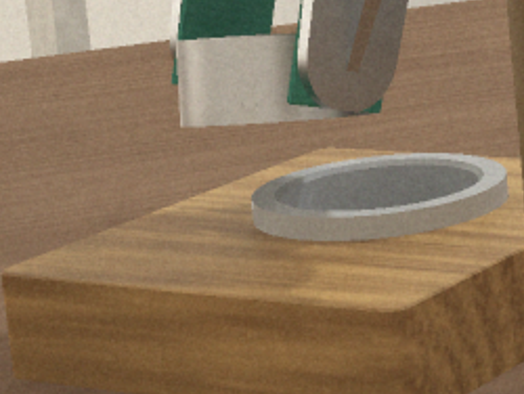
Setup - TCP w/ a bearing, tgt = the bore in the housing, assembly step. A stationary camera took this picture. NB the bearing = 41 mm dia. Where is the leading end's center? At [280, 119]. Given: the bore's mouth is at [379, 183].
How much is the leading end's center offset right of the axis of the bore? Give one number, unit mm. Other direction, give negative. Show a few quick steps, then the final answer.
Leading end at [280, 119], bore at [379, 183]
Gap along the axis ≈ 15.3 mm
Pushed straight in, it lands at [288, 191]
Its miss has a component of 91.7 px left
Scale that way ≈ 4.82 px/mm
Offset = 91.7 / 4.82 = 19.0 mm
Answer: -19.0
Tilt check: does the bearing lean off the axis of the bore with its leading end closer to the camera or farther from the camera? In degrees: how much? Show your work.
If it were straight, the bearing would be seen about 79° from end-on
It's seen about 89° from end-on
Its tail end leans 89 - 79 = 10° farther from the camera, so its leading end points closer to the camera
Answer: 10 degrees closer
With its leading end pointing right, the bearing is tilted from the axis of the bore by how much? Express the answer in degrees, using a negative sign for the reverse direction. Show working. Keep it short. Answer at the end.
Leading end at [280, 119]
10 mm back along its center line: [278, 71]
If it were straight, that would be at [275, 72]
The difference has a component of 2.0 px right
At about 4.87 px/mm, that's 2.0 / 4.87 = 0.4 mm
Its tail end leans asin(0.4 / 10) = 2° that way, so its leading end points left
Answer: -2
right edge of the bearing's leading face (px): [379, 113]
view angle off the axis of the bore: 77 degrees
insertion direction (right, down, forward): [0.08, 0.99, 0.15]
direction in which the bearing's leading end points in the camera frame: [0.06, 1.00, -0.03]
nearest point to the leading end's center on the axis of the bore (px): [372, 112]
